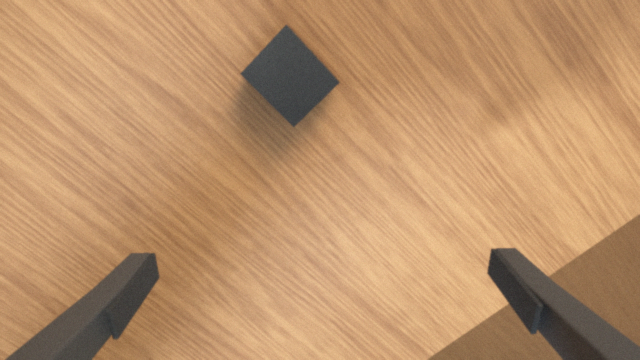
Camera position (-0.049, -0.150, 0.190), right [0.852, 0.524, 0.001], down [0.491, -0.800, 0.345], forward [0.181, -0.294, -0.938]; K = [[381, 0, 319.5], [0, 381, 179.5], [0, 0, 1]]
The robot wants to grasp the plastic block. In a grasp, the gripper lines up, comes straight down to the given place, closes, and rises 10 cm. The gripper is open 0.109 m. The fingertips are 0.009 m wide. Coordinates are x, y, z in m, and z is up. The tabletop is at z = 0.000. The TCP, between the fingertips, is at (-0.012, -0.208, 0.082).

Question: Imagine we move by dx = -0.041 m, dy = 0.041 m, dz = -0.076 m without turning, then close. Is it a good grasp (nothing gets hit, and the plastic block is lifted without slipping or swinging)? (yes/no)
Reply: yes

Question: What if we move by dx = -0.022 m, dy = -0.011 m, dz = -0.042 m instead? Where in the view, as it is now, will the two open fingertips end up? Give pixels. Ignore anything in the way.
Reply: (138, 206) and (391, 202)

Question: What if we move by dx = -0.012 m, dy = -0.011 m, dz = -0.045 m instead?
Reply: (163, 213) and (408, 209)
